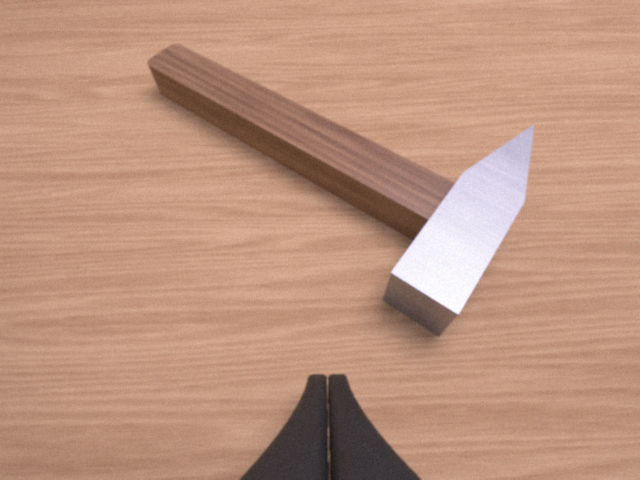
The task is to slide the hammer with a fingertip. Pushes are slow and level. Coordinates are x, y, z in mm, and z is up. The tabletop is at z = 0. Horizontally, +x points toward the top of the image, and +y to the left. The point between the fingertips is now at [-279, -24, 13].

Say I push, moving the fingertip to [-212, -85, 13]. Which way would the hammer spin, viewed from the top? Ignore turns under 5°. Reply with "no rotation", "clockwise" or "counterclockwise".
counterclockwise

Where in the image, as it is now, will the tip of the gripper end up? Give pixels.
[475, 208]

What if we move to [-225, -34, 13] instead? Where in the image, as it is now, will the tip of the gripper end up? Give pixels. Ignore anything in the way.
[352, 235]
